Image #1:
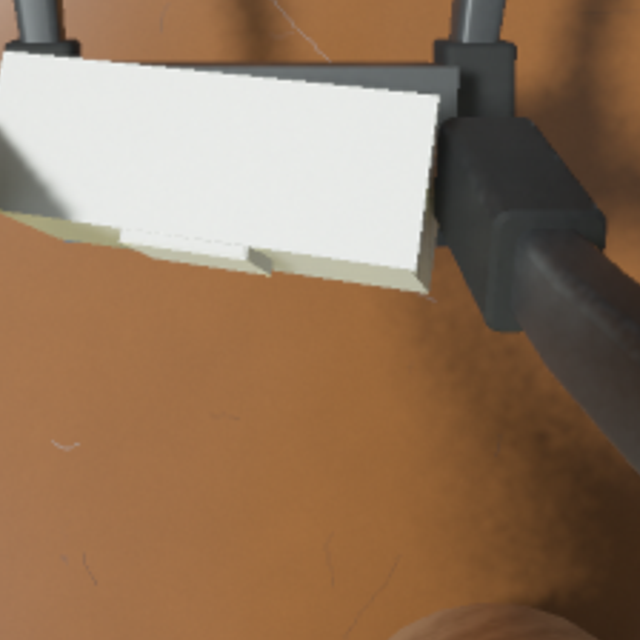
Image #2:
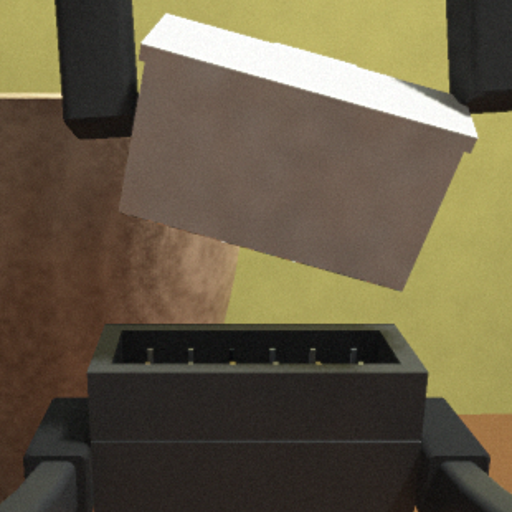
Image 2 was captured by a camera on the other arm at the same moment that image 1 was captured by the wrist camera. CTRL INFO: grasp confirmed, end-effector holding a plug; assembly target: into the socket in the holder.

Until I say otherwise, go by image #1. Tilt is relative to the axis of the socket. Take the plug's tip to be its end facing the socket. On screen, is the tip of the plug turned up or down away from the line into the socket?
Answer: down

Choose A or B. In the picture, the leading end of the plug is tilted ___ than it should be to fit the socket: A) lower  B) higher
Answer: A

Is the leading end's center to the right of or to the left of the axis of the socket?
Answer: Left

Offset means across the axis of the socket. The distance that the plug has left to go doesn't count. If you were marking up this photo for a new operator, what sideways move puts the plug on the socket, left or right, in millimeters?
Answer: Right, 1 mm

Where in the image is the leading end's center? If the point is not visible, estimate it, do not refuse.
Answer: (247, 196)

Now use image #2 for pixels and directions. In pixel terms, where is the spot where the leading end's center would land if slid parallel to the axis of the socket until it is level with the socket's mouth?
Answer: (262, 340)

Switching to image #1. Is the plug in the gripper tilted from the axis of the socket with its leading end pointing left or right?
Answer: Right

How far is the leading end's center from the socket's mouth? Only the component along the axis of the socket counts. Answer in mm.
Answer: 16 mm

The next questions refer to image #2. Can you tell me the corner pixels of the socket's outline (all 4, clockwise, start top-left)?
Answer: (121, 330), (379, 330), (401, 364), (111, 364)

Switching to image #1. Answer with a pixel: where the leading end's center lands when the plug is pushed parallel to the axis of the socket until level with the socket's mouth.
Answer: (245, 178)

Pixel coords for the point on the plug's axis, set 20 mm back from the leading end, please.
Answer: (202, 158)

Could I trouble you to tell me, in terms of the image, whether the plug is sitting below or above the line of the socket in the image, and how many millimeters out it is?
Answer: Below, 3 mm

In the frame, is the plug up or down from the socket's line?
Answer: It's down from the line in the frame.

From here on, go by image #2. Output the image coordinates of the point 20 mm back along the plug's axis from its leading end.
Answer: (307, 89)

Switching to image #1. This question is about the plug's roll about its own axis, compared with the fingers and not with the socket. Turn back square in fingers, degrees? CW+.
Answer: -10°

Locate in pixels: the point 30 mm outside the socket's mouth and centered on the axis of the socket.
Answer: (265, 185)

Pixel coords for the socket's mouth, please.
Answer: (258, 156)

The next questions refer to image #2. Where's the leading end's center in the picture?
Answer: (265, 229)

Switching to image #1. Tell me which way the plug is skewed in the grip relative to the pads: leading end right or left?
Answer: Right

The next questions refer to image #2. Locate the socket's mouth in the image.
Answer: (253, 346)

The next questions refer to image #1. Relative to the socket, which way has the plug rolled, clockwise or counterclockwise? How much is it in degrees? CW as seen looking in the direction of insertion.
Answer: Clockwise, 7°

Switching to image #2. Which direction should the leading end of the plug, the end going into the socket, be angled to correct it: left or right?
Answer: right

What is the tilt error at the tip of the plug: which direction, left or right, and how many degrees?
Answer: Left, 14°
